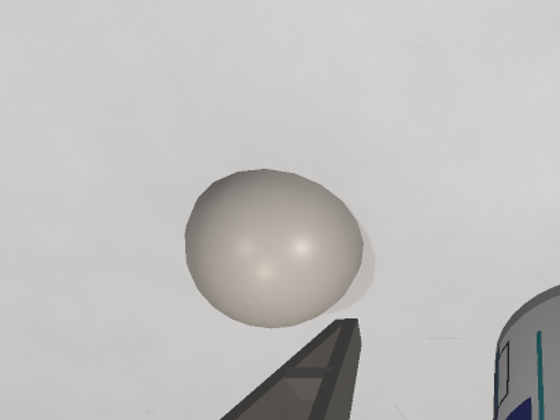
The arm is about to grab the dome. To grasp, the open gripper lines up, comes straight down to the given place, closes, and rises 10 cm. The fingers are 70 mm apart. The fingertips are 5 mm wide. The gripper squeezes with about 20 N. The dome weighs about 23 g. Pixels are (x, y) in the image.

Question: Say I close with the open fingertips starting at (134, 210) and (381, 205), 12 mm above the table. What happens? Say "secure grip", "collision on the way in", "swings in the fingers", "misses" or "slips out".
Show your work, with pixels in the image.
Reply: Way in: clear.
The fingers overlap it by 8 mm from their tips.
They meet a corner or a slope.
That's too steep for friction to hold.
Answer: slips out
